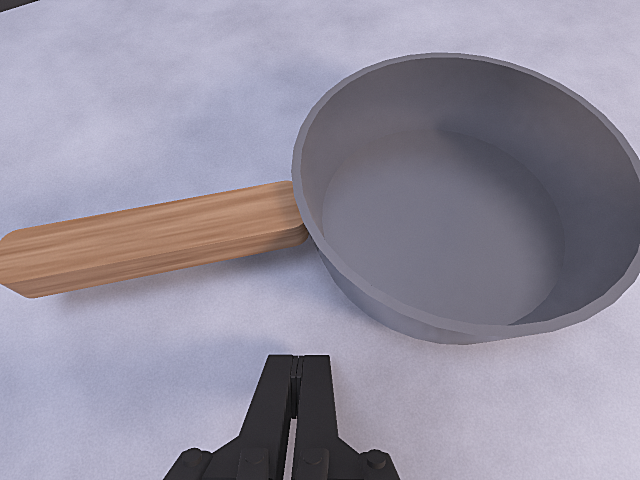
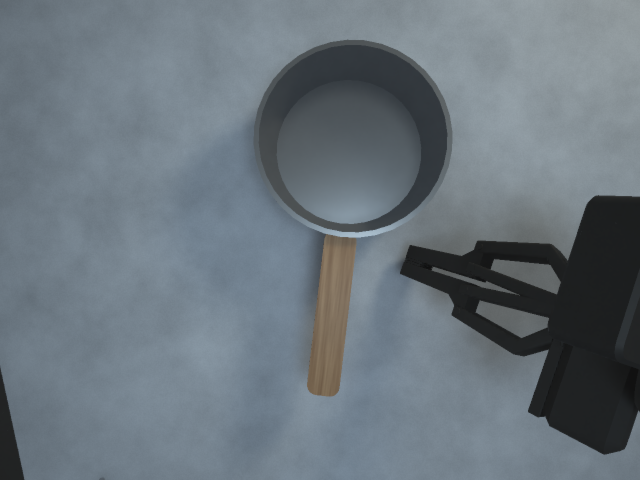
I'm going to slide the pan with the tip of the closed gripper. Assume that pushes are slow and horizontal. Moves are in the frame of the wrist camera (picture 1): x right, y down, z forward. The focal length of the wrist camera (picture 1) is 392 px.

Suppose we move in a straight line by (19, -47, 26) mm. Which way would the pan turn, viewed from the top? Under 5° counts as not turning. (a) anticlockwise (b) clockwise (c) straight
b

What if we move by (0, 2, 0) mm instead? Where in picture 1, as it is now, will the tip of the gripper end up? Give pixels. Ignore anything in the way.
(299, 379)
